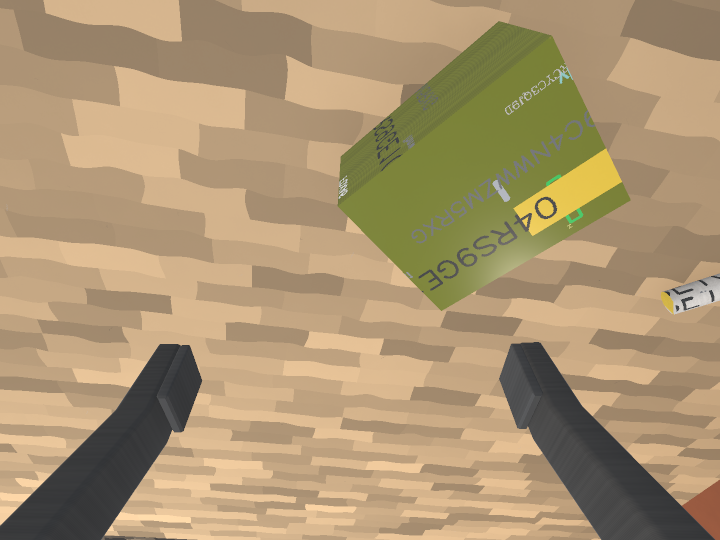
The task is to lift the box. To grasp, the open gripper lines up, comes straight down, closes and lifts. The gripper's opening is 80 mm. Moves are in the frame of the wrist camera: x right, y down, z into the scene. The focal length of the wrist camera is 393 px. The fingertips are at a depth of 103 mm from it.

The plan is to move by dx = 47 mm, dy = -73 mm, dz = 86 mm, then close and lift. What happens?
A finger hits the box on the way in.

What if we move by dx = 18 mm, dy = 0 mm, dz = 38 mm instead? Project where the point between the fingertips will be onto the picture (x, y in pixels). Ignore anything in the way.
[403, 337]

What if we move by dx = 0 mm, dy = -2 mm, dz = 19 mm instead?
[353, 340]

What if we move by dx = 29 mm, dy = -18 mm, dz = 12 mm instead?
[452, 290]

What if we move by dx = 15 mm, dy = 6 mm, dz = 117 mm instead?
[383, 322]

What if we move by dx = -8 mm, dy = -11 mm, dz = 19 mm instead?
[327, 310]

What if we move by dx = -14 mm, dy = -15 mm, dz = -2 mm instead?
[298, 304]

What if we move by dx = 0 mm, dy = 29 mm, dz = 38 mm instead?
[354, 419]
